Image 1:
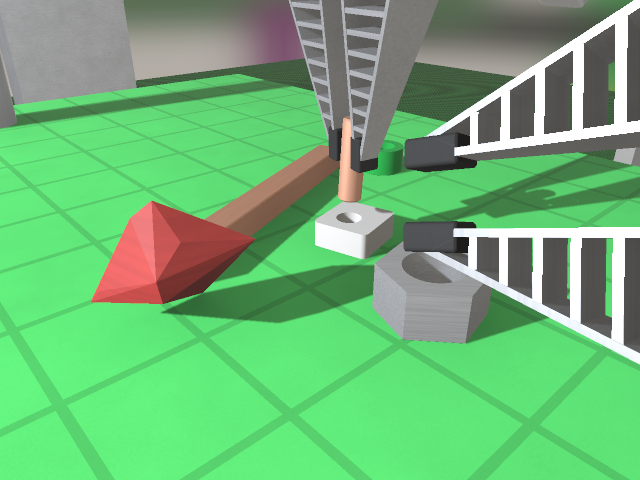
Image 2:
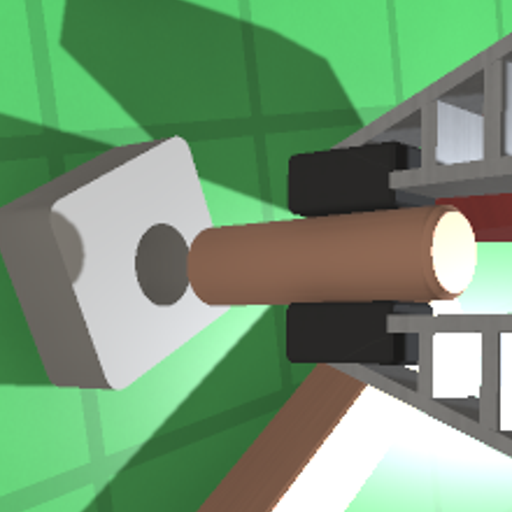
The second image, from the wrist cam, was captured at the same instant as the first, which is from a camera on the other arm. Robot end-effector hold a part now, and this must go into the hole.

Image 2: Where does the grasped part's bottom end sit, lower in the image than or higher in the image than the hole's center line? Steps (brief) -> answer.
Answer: Tip at (210, 267), hole at (163, 265)
Gap along the axis ≈ 9.4 mm
Pushed straight in, it lands at (161, 269)
Its miss has a component of 4.6 px toward the bottom of the picture
Scale that way ≈ 6.77 px/mm
Offset = 4.6 / 6.77 = 0.7 mm
Final answer: Lower
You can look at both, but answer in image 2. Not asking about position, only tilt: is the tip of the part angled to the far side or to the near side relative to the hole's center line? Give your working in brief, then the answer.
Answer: Tip at (210, 267)
30 mm back along its center line: (391, 256)
If it were straight, that would be at (398, 256)
The difference has a component of 7.1 px to the near side
At about 4.33 px/mm, that's 7.1 / 4.33 = 1.6 mm
Its tail end leans asin(1.6 / 30) = 3° that way, so its tip points to the far side
Final answer: Far side
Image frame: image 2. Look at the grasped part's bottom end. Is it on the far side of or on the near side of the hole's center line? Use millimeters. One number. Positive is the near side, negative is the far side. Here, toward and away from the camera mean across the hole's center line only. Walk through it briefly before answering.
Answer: Image 2: tip at (210, 267), hole at (163, 265)
Image 1: tip at (349, 198), hole at (348, 217)
Let g be the gap along the axis, d the offset away from image 2's camera, and s the offset downward in image 2
s ≈ 0.7 mm
In image 2 it looks 6.5 mm out along the axis: 0.74 g + 0.68 d = 6.5
In image 1 it looks 8.9 mm out along the axis: 0.91 g - 0.26 d + 0.32 s = 8.9
Solving: g = 9.4 mm, d = -0.6 mm
Final answer: 0.6
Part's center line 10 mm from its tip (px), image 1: (351, 178)
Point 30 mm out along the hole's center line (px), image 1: (350, 157)
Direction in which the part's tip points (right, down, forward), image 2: [-0.67, -0.01, 0.75]
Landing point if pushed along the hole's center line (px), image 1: (349, 216)
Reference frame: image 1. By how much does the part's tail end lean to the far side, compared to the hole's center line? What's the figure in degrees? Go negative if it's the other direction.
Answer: 2
